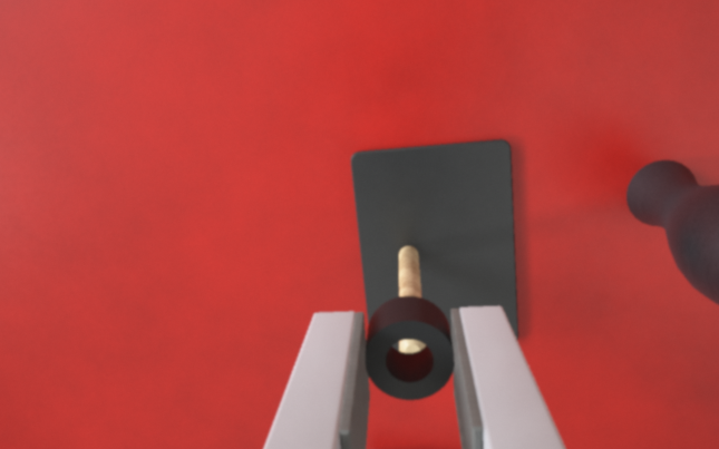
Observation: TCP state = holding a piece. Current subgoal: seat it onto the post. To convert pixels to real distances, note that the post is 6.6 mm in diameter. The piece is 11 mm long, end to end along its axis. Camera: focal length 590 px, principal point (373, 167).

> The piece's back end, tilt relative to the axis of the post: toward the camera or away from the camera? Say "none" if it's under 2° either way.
none
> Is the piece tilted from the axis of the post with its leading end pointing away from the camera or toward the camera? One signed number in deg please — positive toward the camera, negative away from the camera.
0.0
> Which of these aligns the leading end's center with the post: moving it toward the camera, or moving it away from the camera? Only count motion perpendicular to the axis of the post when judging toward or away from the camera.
away
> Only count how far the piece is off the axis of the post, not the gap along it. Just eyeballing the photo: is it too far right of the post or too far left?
It's too far left.
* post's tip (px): (412, 351)
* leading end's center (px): (408, 332)
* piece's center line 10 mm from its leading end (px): (409, 358)
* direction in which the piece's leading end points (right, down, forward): [0.04, -0.25, 0.97]
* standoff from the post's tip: 11.4 mm
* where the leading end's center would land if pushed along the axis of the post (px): (407, 308)
